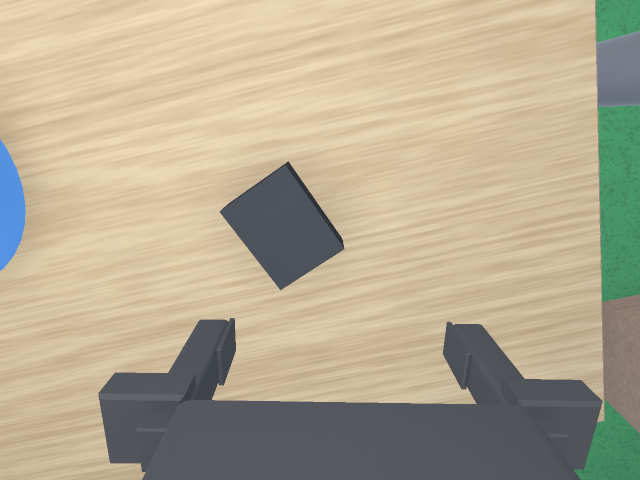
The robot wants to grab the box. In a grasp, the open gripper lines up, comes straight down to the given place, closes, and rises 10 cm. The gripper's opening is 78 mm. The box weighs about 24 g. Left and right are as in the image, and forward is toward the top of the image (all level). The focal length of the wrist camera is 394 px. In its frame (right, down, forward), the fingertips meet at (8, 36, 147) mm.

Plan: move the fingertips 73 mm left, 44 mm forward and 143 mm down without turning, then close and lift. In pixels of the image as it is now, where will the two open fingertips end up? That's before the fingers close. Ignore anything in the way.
(165, 168) and (279, 170)

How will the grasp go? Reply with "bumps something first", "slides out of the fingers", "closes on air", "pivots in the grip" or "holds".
bumps something first

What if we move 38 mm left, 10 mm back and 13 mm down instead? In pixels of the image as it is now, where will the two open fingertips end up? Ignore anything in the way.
(150, 339) and (339, 343)

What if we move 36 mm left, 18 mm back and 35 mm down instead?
(176, 328) and (342, 331)
